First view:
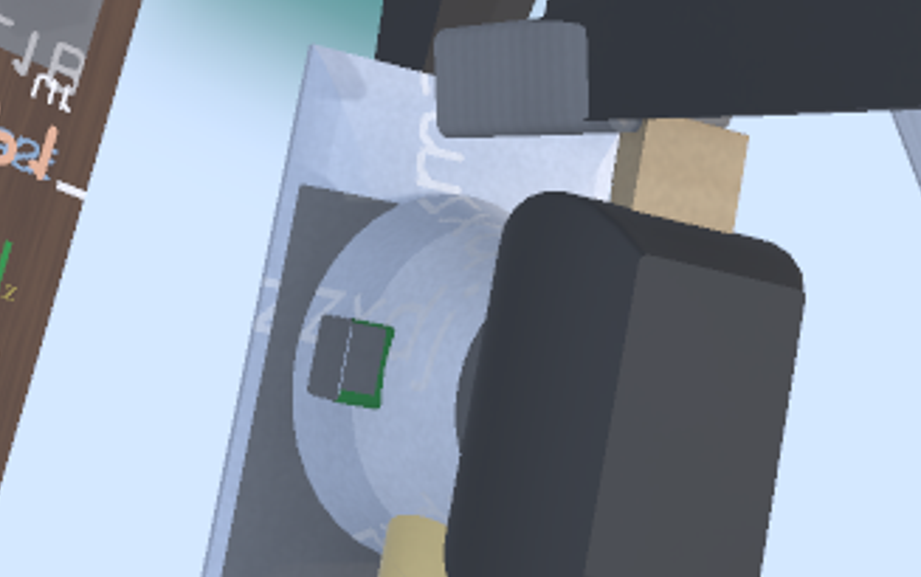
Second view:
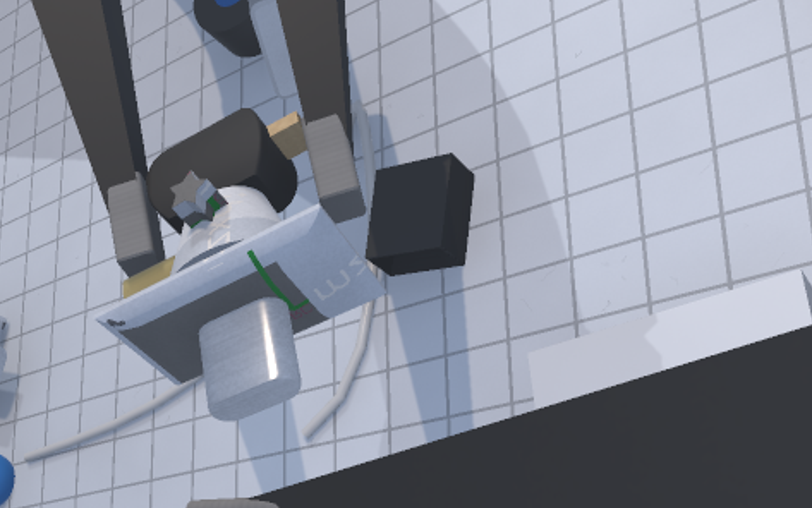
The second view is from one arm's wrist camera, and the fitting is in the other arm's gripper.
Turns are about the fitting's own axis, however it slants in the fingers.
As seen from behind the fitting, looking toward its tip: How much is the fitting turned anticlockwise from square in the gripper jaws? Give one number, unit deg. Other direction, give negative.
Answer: -14
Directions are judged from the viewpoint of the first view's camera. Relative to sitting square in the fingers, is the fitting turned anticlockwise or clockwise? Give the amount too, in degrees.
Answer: clockwise, 14°
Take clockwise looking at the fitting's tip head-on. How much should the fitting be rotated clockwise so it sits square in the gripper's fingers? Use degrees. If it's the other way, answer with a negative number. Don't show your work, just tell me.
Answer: 14
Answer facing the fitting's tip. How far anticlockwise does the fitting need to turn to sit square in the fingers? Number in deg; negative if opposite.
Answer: -14
